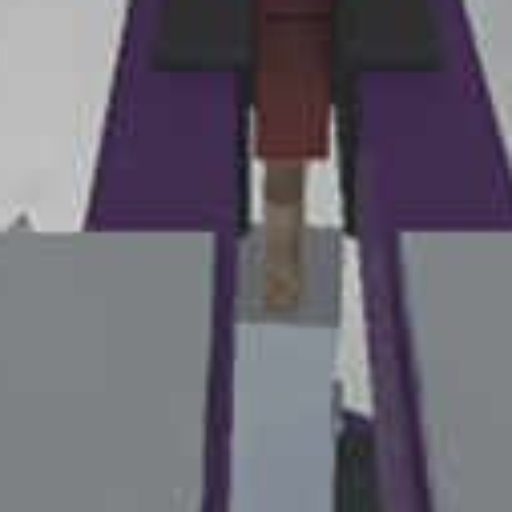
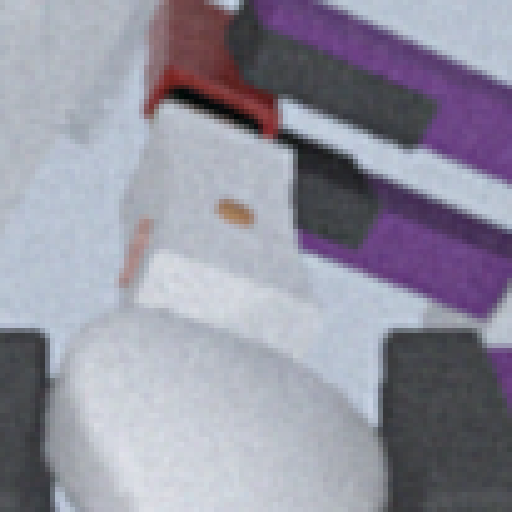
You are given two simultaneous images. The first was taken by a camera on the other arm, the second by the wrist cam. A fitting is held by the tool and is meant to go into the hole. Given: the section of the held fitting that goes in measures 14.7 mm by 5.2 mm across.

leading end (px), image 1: (285, 164)
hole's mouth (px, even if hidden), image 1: (290, 109)
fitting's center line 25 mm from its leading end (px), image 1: (283, 302)
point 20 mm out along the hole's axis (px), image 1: (288, 230)
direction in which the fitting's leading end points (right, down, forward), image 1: [0.00, -0.82, -0.57]
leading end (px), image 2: (203, 133)
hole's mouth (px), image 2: (212, 117)
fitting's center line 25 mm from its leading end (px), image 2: (205, 200)
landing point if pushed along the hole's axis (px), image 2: (202, 108)
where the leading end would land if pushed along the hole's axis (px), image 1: (286, 99)

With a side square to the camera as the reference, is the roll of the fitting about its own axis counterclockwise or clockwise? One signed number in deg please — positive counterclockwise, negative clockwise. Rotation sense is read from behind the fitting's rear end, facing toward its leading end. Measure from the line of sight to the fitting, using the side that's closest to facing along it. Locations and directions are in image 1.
+3

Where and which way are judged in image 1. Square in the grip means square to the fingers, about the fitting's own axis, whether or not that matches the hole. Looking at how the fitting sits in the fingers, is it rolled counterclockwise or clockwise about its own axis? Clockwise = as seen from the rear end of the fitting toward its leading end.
clockwise

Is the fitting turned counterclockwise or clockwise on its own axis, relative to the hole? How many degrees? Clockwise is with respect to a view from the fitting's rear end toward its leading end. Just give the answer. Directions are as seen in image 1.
4° counterclockwise

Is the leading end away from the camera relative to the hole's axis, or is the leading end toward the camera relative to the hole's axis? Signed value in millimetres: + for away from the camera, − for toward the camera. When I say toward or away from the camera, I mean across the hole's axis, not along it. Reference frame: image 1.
+1.8

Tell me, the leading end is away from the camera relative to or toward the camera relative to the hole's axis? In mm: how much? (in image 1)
1.8 mm away

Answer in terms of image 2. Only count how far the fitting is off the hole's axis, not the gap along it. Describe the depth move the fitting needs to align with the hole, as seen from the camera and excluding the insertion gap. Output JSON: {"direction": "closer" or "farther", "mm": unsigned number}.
{"direction": "farther", "mm": 1.3}

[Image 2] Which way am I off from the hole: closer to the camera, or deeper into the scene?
Closer to the camera.
